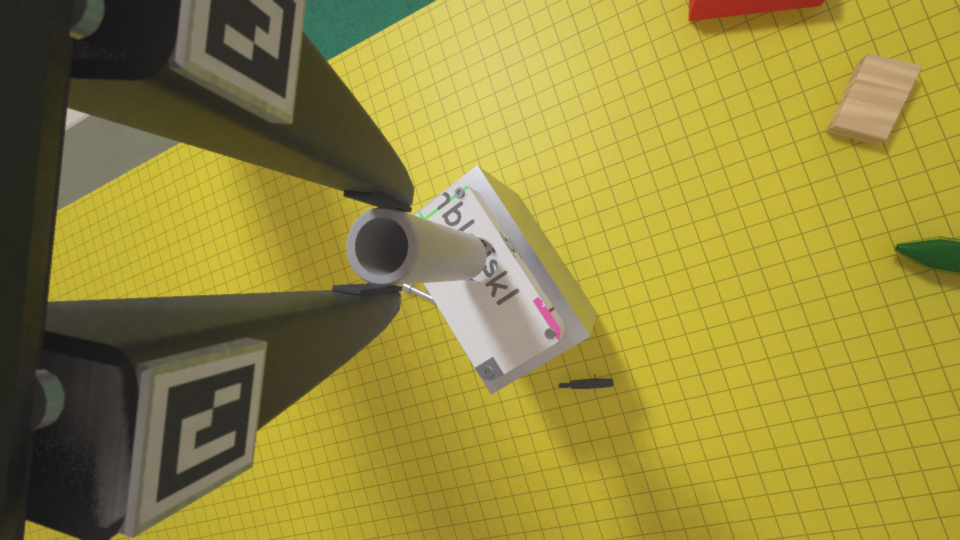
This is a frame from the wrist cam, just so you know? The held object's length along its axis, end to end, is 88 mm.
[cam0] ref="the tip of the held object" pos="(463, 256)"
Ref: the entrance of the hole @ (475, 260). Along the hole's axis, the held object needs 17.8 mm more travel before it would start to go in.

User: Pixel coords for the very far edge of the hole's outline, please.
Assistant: (454, 260)
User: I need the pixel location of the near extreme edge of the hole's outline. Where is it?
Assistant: (496, 261)
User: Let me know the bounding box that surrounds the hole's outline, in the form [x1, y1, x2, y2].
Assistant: [454, 238, 496, 282]
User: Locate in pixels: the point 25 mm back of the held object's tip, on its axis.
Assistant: (448, 254)
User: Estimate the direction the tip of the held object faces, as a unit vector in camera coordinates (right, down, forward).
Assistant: [0.23, 0.00, 0.97]
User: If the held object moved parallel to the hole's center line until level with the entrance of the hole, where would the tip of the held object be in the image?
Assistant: (474, 257)
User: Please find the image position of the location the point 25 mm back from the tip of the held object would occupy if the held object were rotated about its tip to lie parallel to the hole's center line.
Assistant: (444, 256)
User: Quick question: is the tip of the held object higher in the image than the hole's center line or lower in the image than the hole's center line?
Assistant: higher
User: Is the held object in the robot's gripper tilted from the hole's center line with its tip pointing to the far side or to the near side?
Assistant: far side
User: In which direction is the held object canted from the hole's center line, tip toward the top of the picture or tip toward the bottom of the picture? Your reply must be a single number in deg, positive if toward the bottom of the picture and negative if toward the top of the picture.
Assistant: 1
